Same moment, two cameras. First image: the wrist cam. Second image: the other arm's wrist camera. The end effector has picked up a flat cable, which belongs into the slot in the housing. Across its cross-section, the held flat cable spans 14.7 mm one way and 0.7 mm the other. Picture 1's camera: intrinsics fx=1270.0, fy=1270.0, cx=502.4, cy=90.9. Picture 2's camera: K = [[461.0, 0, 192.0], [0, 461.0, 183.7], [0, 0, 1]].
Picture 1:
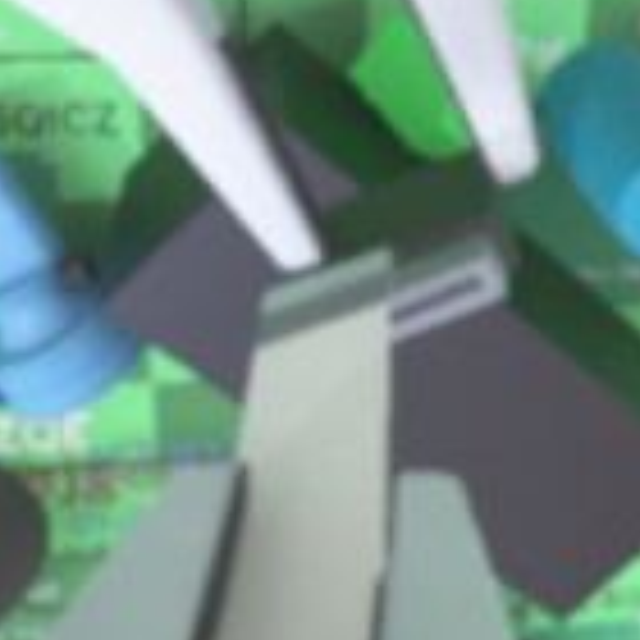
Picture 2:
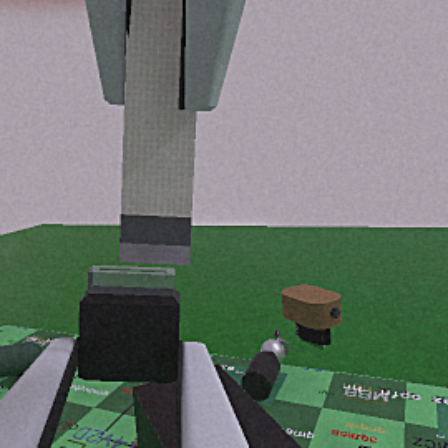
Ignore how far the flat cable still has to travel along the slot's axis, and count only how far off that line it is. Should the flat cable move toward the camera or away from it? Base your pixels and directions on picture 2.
away
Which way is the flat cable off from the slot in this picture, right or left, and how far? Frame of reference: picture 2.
Right, 4.7 mm
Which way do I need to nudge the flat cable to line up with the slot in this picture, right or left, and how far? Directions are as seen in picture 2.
Left, 4.7 mm
